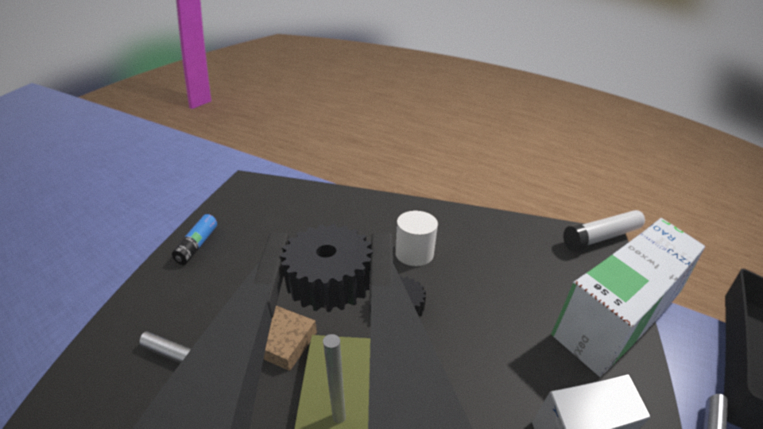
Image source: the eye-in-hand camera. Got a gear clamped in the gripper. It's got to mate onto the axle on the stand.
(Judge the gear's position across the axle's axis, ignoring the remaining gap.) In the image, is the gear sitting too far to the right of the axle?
Yes

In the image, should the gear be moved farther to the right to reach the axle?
No

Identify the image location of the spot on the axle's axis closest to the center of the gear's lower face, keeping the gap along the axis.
x=327, y=294

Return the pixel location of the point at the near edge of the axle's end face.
x=332, y=347

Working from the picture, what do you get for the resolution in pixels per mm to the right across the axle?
2.6

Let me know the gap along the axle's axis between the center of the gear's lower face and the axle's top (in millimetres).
26.0 mm

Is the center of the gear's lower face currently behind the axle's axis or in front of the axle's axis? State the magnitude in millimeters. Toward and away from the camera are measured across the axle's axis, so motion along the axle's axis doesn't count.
behind, 7.3 mm

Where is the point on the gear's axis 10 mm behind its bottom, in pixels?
x=327, y=258

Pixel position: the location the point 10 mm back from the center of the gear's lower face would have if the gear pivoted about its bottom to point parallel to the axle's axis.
x=327, y=258

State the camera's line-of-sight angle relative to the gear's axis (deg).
47°

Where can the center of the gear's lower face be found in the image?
x=329, y=279
